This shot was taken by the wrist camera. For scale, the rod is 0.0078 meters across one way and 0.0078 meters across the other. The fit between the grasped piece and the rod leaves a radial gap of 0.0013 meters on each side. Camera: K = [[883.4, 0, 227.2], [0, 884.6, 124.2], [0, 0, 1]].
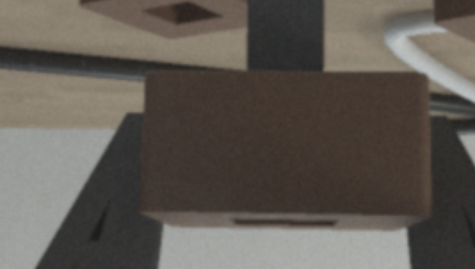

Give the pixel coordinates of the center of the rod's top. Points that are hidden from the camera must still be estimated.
(285, 73)

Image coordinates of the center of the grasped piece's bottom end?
(285, 98)

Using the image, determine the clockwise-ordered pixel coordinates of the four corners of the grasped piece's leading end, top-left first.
(142, 69), (431, 70), (395, 121), (176, 119)

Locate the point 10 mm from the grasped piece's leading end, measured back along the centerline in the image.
(284, 196)

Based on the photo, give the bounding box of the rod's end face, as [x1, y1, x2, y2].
[246, 64, 324, 82]

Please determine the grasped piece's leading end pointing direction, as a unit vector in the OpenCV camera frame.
[0.02, -0.99, 0.17]

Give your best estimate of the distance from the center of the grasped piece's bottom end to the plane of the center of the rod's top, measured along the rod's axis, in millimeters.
3

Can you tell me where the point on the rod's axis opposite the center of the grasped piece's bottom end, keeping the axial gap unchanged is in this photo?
(285, 100)

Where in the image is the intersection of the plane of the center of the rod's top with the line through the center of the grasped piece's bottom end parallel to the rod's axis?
(285, 71)

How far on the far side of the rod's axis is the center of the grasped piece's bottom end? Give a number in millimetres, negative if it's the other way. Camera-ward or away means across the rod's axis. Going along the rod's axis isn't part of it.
-1

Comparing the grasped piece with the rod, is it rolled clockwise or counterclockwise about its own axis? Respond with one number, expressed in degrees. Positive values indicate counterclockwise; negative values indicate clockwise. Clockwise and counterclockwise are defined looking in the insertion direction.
0

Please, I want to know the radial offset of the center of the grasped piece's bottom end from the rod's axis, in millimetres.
1
